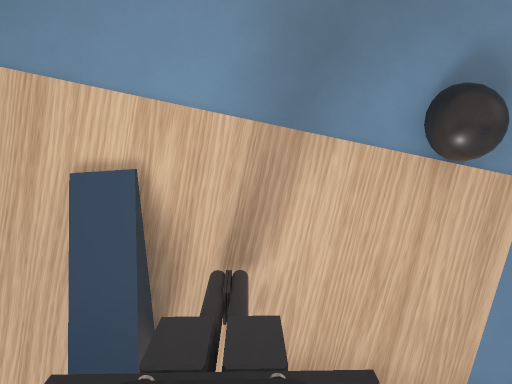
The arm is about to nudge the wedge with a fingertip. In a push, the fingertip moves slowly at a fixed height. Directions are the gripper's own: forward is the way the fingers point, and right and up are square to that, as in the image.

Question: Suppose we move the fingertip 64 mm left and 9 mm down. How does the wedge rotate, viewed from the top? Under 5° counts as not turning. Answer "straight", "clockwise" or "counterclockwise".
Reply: clockwise

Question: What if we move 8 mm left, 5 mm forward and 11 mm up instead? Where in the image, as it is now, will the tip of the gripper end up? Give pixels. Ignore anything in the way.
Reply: [213, 259]

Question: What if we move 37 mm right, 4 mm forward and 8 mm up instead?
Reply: [304, 264]

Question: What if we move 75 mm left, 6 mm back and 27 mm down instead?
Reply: [73, 343]

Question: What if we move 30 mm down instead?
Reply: [230, 341]
